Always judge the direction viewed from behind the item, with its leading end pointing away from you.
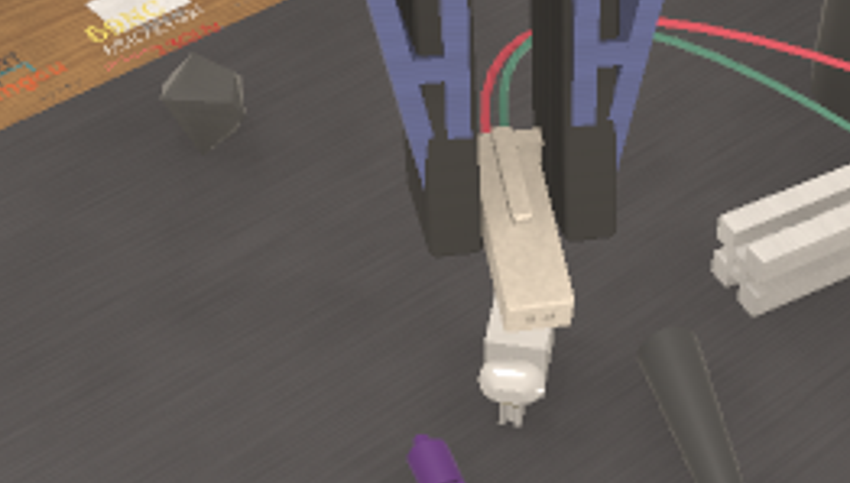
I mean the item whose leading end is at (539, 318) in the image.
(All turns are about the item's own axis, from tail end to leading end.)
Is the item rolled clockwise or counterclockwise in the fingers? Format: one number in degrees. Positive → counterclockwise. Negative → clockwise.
0
